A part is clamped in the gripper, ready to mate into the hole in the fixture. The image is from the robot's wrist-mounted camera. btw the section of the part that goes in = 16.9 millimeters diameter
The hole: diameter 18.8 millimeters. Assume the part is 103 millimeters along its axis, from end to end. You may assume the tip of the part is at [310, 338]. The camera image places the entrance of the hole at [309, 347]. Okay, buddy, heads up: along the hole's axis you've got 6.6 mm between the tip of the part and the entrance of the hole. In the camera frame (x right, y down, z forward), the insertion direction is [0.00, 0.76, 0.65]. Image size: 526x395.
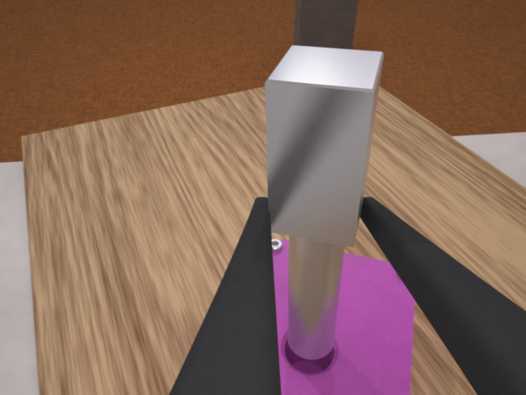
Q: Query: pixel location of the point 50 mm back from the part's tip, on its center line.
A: [317, 237]
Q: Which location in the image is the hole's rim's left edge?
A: [284, 343]
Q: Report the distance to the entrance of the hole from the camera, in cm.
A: 17.8 cm
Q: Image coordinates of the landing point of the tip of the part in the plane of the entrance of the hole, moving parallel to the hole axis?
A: [309, 348]
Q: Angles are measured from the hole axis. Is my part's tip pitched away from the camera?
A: No.
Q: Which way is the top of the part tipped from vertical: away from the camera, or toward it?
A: away
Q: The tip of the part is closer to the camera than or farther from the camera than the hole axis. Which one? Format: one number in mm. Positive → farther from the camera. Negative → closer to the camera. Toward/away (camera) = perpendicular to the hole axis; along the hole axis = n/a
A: -0.4
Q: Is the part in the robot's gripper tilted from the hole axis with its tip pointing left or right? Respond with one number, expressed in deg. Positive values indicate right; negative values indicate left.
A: 2
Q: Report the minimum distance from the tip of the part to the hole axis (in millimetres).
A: 0.4 mm
